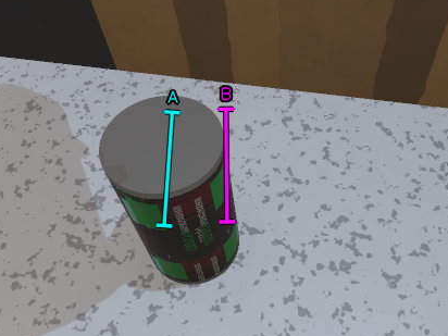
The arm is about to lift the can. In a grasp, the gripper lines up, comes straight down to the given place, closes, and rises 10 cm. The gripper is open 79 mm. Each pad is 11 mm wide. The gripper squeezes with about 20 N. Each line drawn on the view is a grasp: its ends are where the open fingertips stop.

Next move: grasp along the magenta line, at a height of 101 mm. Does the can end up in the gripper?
No.
